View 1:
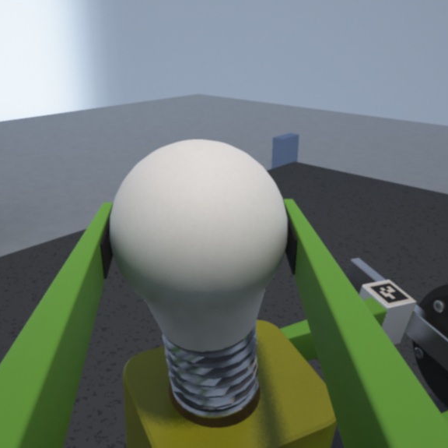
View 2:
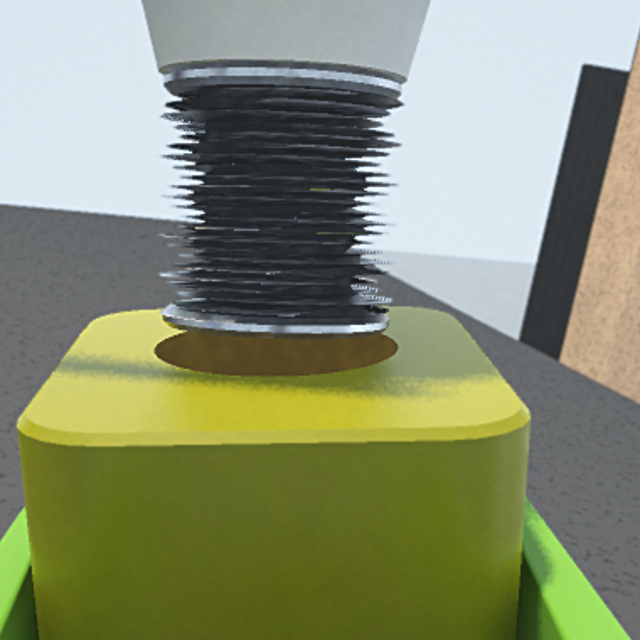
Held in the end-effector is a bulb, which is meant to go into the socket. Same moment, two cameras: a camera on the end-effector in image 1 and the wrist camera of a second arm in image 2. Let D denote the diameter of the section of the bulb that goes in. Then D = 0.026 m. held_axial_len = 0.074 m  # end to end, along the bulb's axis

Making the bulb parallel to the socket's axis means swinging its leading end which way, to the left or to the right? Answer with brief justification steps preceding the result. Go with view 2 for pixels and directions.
Leading end at (275, 327)
30 mm back along its center line: (284, 35)
If it were straight, that would be at (270, 32)
The difference has a component of 13.6 px to the right
At about 9.79 px/mm, that's 13.6 / 9.79 = 1.4 mm
Its rear end leans asin(1.4 / 30) = 3° that way, so its leading end points to the left
Answer: Right

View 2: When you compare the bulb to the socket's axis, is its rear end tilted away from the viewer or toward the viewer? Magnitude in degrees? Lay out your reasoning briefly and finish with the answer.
If it were straight, the bulb would be seen about 78° from end-on
It's seen about 85° from end-on
Its rear end leans 85 - 78 = 7° away from the viewer, so its leading end points toward the viewer
Answer: Away, 7°
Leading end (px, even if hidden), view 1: (214, 383)
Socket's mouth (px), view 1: (214, 388)
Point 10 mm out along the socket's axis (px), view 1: (216, 364)
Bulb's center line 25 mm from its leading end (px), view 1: (208, 318)
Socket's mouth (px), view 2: (276, 346)
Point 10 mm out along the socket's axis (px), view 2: (274, 254)
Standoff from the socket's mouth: 2.1 mm
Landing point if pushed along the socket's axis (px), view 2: (276, 346)
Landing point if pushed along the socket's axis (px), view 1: (214, 388)
